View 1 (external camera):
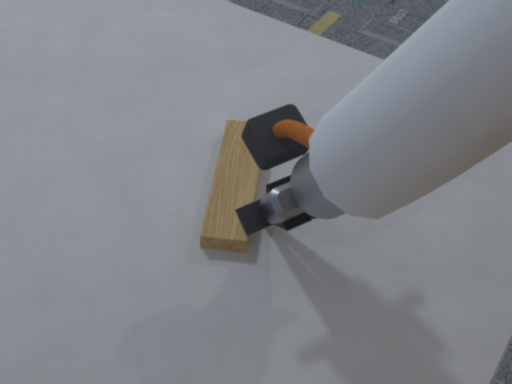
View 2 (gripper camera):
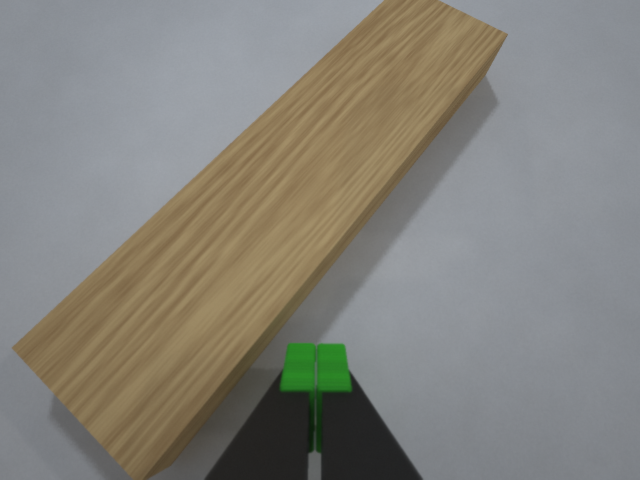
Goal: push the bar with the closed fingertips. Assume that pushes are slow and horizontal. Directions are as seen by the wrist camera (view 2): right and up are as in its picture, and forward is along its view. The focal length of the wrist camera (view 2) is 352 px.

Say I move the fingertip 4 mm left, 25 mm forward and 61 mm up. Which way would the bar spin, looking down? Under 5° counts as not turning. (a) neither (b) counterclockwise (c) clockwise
c
